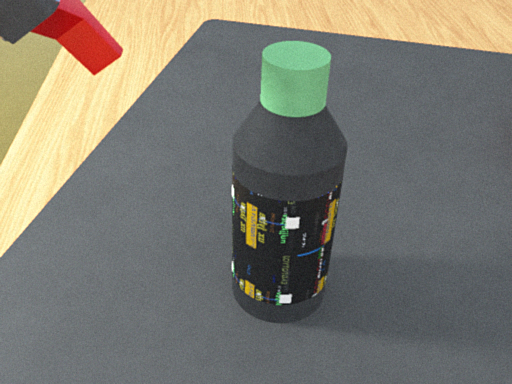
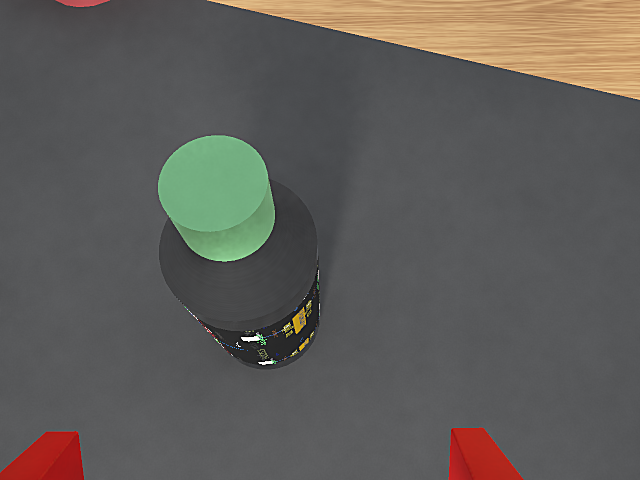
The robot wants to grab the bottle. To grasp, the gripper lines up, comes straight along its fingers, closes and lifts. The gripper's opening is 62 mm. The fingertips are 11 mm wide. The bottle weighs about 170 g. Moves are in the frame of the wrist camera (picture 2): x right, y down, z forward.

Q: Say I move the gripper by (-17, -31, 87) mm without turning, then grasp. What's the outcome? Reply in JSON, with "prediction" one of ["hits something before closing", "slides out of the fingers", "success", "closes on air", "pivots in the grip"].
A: {"prediction": "success"}
